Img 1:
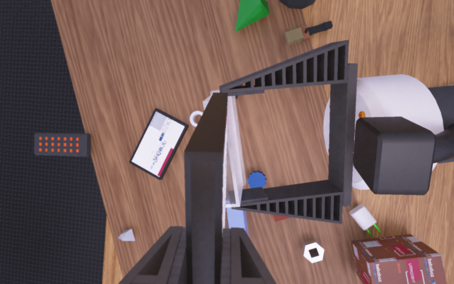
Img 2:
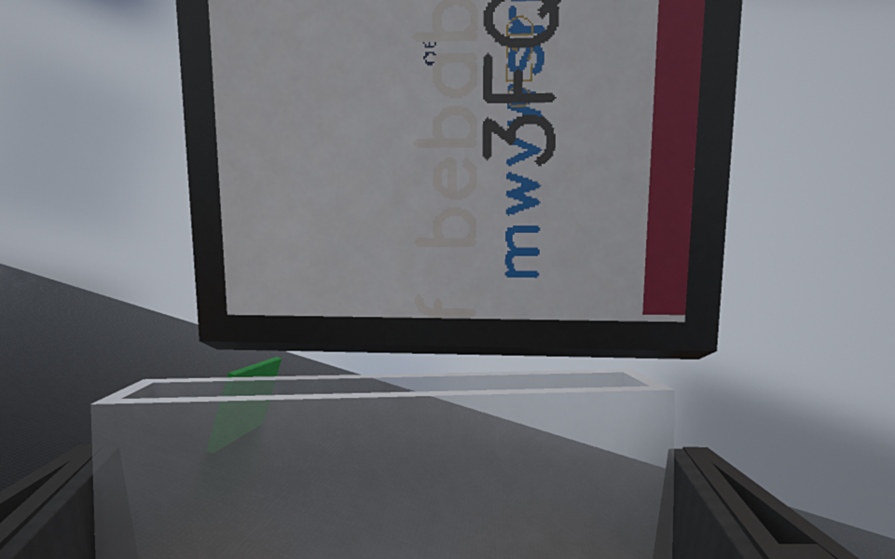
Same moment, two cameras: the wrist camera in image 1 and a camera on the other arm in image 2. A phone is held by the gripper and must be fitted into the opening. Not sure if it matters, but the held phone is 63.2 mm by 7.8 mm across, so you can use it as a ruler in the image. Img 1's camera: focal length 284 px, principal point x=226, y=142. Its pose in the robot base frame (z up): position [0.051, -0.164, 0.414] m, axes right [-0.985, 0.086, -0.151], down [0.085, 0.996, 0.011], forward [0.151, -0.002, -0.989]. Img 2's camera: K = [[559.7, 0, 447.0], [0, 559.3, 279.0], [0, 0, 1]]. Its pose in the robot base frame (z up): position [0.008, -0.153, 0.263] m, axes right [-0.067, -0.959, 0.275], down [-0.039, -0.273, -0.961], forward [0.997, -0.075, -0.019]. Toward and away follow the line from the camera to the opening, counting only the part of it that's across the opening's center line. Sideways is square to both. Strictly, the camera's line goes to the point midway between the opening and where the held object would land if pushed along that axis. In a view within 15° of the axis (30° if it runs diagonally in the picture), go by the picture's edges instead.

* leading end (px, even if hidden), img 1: x=219, y=147
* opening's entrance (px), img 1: x=222, y=156
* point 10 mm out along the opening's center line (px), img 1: x=219, y=162
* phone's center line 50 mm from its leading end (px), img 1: x=215, y=184
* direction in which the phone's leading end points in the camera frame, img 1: [0.01, -0.28, 0.96]
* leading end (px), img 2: x=451, y=349
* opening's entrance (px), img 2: x=395, y=384
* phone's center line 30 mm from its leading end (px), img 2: x=451, y=109
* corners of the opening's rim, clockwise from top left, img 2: x=120, y=399, x=152, y=382, x=623, y=372, x=650, y=386
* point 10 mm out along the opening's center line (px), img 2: x=394, y=307
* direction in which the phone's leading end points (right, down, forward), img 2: [0.00, 0.99, 0.15]
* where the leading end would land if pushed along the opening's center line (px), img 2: x=451, y=383
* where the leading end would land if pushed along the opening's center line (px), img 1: x=221, y=145

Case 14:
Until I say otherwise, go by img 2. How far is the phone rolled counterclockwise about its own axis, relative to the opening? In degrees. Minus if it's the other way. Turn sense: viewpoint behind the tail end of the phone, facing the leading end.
-9

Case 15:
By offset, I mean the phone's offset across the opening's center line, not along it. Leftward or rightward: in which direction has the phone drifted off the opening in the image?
Rightward

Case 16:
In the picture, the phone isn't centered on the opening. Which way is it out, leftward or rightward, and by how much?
Rightward, 7.2 mm

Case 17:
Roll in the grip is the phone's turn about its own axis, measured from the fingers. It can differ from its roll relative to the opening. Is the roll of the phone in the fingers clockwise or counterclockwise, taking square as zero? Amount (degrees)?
0°

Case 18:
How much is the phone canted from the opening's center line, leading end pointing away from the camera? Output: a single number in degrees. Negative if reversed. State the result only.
+6

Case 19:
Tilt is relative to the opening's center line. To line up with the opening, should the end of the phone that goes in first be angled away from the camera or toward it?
toward

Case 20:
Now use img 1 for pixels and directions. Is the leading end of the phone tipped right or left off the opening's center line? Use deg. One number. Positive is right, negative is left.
-6
